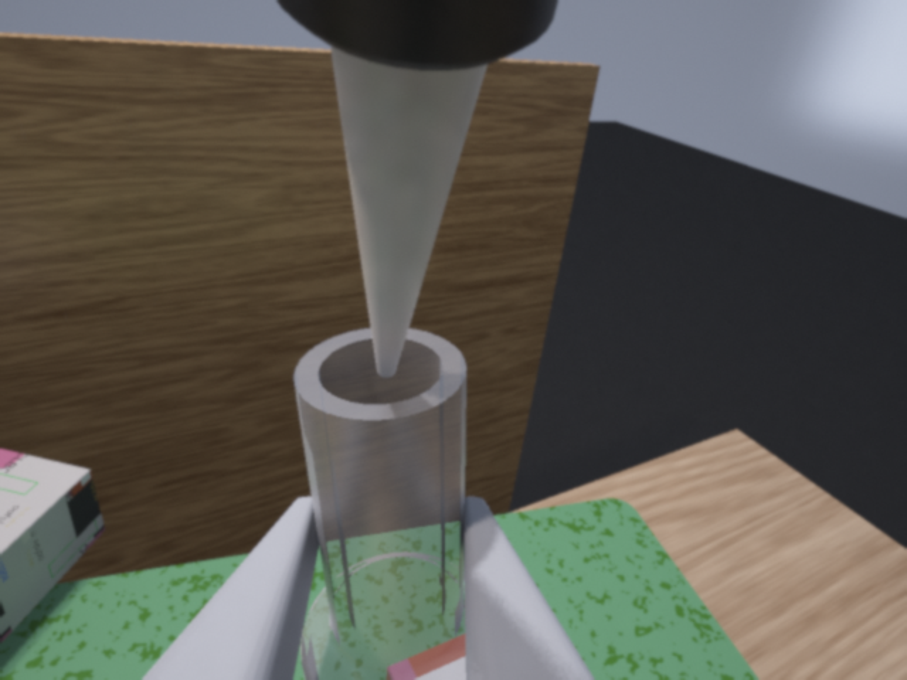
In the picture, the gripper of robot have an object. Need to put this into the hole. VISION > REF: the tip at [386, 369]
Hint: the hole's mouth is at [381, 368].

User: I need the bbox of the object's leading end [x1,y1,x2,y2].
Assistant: [377, 361, 395, 377]

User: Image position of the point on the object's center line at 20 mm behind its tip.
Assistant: [394, 256]

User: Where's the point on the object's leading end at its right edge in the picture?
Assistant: [395, 369]

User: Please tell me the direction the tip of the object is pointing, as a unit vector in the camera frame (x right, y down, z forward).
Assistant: [-0.13, 0.57, 0.81]

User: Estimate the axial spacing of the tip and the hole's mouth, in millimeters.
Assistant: 1

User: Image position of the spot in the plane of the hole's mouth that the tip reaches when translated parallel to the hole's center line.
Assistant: [386, 375]

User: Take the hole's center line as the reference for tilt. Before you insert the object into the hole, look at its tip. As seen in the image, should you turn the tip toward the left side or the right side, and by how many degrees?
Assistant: The right side, 4 degrees

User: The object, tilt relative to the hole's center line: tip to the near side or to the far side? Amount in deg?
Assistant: 26° to the far side

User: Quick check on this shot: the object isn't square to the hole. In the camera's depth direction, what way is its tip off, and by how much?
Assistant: Away from the camera, 26°

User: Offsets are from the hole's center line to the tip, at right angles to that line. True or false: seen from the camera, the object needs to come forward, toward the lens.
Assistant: False
